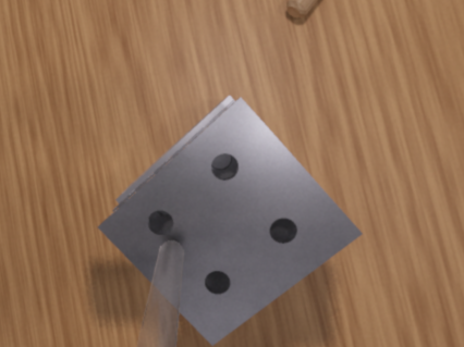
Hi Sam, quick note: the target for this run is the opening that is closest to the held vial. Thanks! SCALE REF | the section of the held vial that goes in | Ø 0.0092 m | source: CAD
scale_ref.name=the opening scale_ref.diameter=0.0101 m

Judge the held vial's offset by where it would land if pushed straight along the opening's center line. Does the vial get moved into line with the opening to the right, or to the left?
left
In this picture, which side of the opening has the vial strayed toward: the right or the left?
It has strayed toward the right.
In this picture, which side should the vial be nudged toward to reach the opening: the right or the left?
It should be nudged toward the left.
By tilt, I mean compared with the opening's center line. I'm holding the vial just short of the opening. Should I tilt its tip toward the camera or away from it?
Away from the camera.
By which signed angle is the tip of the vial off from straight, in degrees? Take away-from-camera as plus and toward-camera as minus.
-6.1°
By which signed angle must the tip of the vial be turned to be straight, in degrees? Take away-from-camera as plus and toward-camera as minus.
+6.1°
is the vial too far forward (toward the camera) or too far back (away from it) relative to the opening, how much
too far back, 7.5 mm
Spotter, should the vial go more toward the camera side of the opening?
Yes
